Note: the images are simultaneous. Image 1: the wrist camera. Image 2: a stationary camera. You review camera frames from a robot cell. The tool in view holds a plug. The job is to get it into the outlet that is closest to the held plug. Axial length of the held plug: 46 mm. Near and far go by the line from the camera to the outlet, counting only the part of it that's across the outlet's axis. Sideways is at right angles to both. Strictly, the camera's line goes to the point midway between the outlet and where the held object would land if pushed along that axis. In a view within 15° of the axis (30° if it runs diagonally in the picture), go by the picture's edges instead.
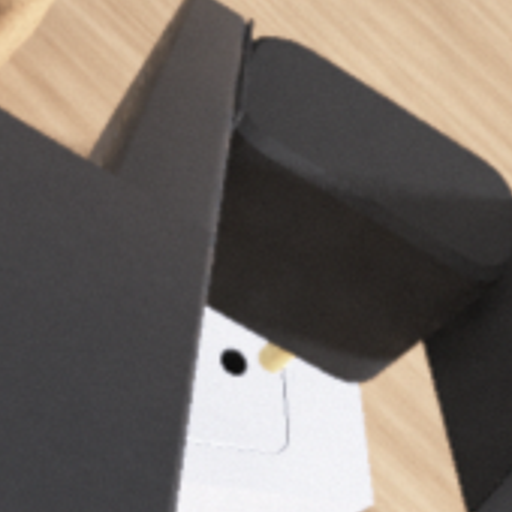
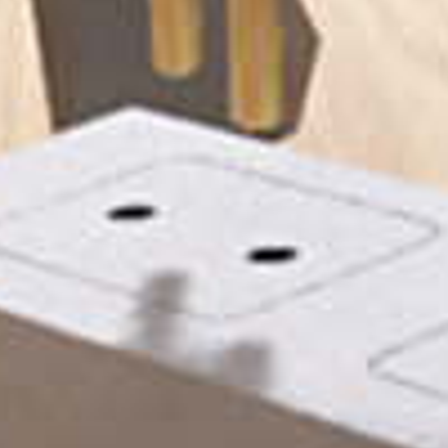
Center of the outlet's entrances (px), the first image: (179, 352)
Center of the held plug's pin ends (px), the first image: (213, 330)
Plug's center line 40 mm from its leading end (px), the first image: (360, 178)
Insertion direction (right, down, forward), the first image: [-0.47, 0.57, 0.68]
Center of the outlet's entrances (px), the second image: (200, 233)
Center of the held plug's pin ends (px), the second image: (216, 95)
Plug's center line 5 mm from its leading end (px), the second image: (214, 41)
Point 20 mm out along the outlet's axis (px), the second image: (191, 20)
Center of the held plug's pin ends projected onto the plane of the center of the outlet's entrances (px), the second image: (220, 226)
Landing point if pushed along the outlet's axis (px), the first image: (178, 365)
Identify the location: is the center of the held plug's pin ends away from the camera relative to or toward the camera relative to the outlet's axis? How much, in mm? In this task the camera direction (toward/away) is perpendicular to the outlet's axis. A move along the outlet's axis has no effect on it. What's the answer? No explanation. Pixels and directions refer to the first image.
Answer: Toward, 2.0 mm
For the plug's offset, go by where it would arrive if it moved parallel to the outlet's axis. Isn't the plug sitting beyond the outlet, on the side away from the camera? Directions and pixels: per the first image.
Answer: No
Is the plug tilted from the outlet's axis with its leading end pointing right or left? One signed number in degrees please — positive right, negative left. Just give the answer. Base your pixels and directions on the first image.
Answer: 0
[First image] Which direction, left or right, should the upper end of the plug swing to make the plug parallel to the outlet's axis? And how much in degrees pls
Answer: 0 degrees
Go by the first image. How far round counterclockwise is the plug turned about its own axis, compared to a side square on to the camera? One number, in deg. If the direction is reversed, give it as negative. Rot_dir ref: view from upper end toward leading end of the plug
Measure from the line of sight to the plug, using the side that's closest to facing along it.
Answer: 19
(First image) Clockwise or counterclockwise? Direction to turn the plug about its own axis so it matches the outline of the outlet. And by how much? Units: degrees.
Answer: Counterclockwise, 21 degrees
